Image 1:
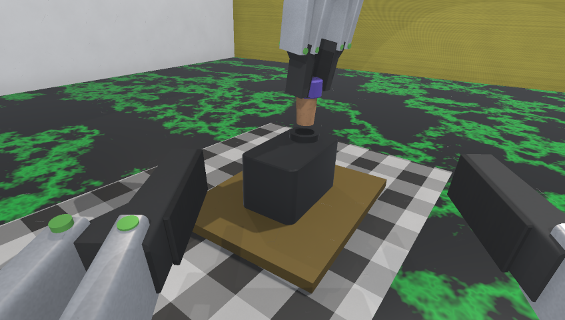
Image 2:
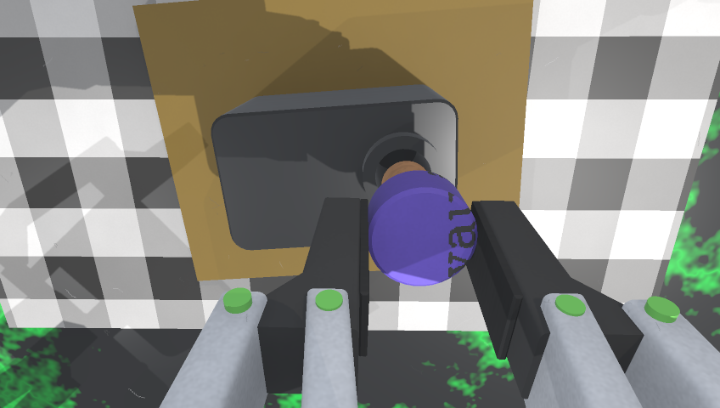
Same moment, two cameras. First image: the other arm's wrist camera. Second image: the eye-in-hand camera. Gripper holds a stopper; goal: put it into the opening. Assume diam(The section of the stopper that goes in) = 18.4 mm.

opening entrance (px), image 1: [304, 131]
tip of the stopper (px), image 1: [305, 123]
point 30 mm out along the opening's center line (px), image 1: [306, 99]
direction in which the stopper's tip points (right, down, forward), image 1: [-0.03, 0.92, 0.40]
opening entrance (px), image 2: [403, 176]
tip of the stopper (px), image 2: [405, 184]
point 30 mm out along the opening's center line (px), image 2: [413, 209]
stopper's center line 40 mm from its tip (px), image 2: [422, 239]
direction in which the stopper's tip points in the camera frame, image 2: [0.01, -0.36, 0.93]
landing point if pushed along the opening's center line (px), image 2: [403, 176]
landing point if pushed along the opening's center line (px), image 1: [304, 131]
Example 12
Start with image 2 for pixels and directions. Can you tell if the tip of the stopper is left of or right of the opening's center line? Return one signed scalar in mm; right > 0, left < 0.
0.0
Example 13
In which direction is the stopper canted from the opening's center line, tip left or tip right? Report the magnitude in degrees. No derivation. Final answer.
0°
